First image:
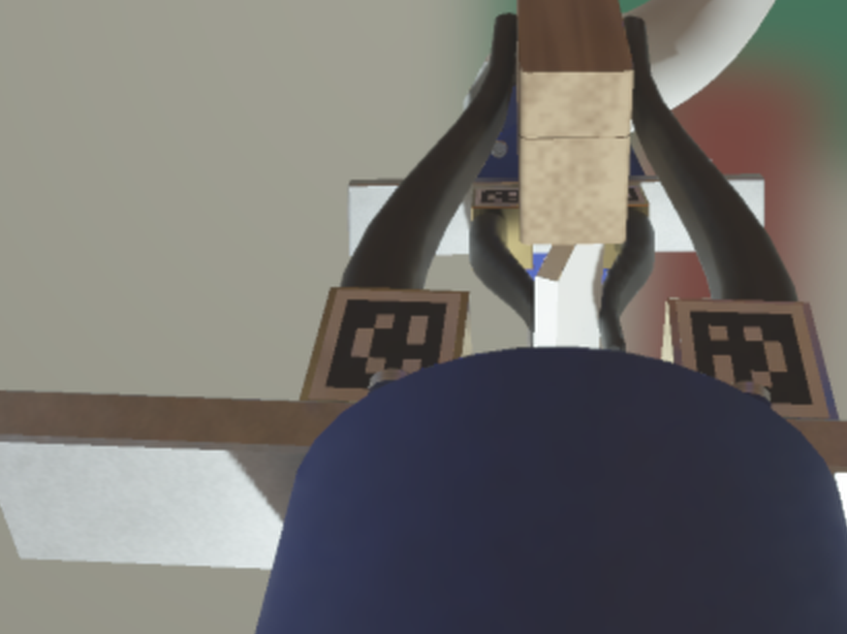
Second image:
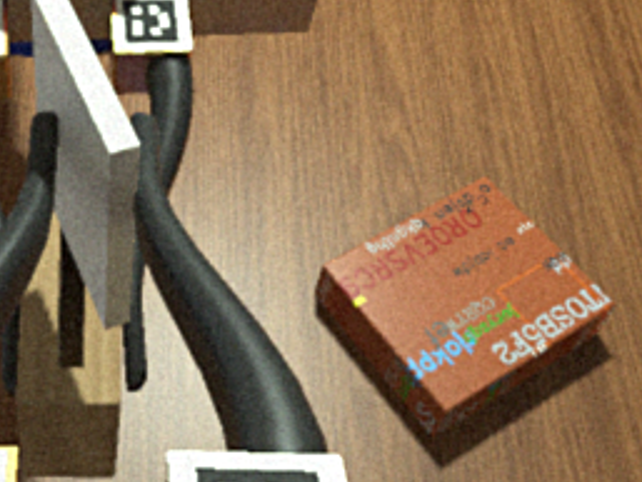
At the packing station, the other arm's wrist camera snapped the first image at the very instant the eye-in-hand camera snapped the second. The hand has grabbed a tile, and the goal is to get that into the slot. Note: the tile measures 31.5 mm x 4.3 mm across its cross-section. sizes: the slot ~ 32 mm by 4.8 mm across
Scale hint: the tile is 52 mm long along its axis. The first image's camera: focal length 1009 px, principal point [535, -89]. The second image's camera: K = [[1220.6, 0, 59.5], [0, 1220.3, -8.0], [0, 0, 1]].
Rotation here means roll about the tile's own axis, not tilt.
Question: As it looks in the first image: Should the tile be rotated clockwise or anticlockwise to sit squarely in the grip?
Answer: Anticlockwise

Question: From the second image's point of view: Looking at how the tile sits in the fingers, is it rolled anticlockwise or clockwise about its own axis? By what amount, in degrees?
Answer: Anticlockwise, 22°
